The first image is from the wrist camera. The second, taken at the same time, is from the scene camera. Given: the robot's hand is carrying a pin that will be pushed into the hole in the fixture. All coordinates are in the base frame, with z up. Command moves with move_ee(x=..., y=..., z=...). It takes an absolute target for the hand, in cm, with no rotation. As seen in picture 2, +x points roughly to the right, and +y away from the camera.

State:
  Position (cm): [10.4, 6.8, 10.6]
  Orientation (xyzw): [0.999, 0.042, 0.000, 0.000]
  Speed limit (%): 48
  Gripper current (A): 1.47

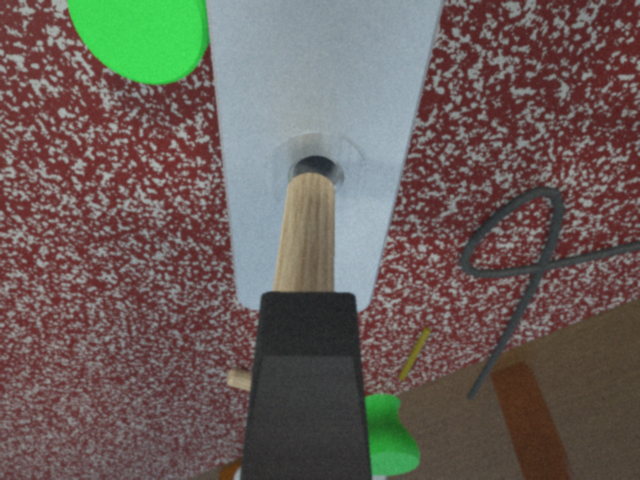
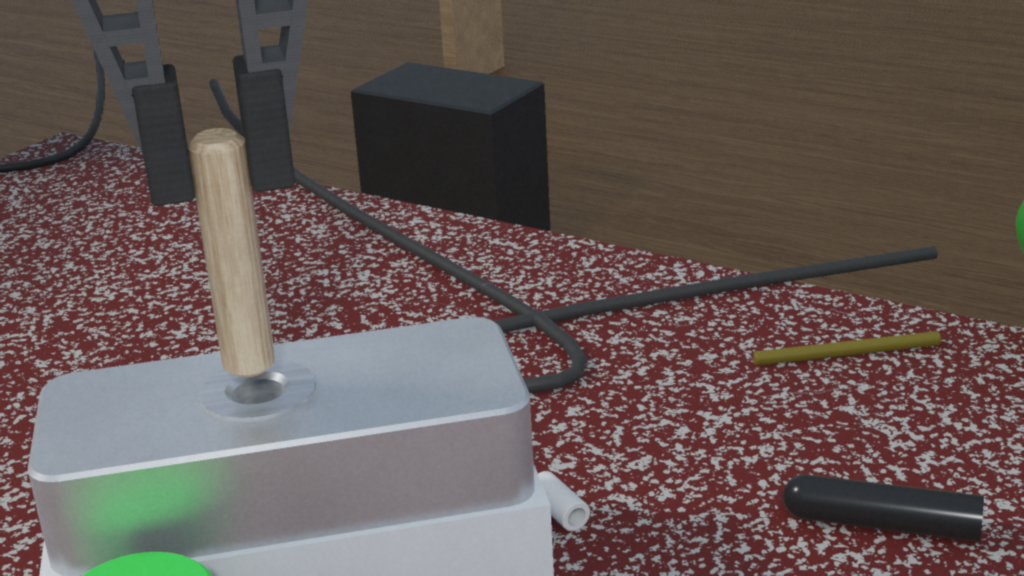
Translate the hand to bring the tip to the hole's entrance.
move_ee(x=10.5, y=6.9, z=10.0)
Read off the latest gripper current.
1.47 A
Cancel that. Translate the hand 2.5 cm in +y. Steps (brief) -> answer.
Now at [10.4, 6.8, 10.6]
Move by [0.0, 2.5, 0.0]
x: 10.4 + 0.0 = 10.4
y: 6.8 + 2.5 = 9.3
z: 10.6 + 0.0 = 10.6
=> move_ee(x=10.4, y=9.3, z=10.6)
